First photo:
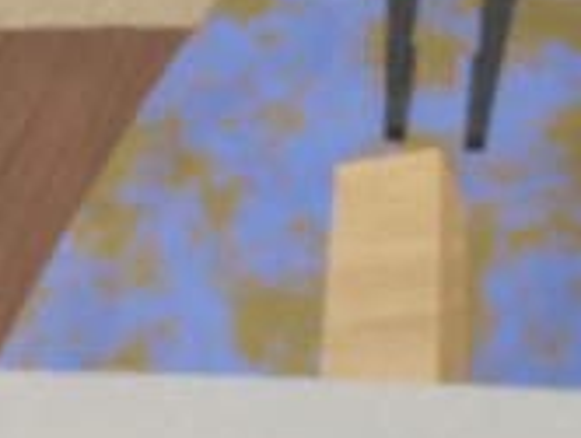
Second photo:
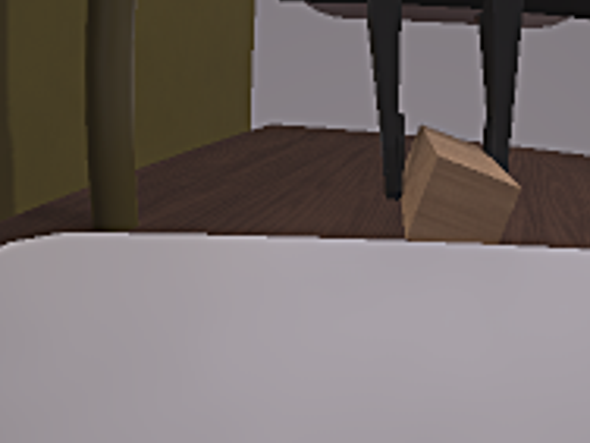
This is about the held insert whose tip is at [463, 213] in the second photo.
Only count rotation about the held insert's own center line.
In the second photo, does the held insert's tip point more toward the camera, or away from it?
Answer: Toward
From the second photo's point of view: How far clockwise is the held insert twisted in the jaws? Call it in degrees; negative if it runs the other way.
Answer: 18
